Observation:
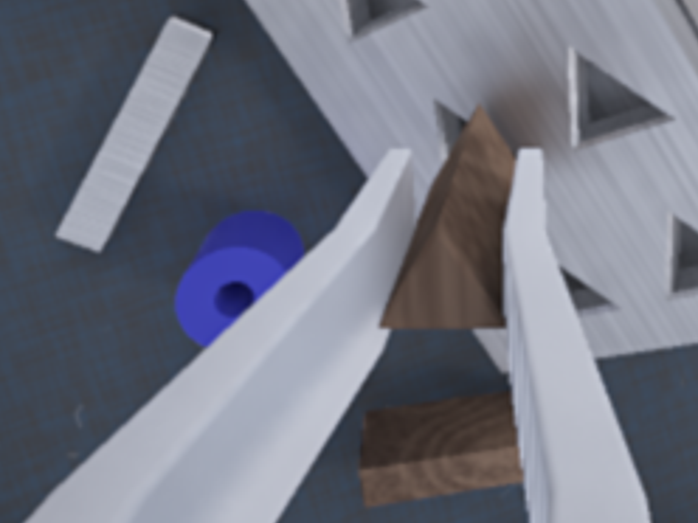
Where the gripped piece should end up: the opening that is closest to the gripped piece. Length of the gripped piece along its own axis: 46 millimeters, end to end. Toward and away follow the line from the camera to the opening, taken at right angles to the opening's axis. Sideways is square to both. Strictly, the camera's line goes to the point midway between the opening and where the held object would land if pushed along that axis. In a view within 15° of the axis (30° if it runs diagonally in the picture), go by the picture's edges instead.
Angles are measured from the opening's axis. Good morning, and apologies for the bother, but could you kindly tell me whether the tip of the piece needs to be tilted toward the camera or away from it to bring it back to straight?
Toward
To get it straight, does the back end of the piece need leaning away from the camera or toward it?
Away from the camera
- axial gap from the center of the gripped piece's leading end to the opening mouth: 3.5 mm
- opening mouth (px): (468, 151)
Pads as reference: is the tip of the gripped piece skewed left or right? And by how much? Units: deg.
0 degrees
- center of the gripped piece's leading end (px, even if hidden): (481, 155)
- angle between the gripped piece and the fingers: 0 degrees
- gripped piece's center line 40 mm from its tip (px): (447, 272)
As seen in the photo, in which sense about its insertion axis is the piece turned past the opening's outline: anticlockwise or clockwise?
clockwise
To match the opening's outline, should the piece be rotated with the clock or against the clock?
against
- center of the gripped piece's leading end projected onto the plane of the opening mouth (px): (488, 145)
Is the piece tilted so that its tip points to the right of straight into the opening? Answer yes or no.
no
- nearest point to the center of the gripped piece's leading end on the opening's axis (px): (461, 161)
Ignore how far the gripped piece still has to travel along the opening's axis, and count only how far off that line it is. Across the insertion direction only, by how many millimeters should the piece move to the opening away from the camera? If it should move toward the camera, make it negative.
+5.1 mm
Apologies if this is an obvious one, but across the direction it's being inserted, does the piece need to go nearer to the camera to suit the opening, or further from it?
further
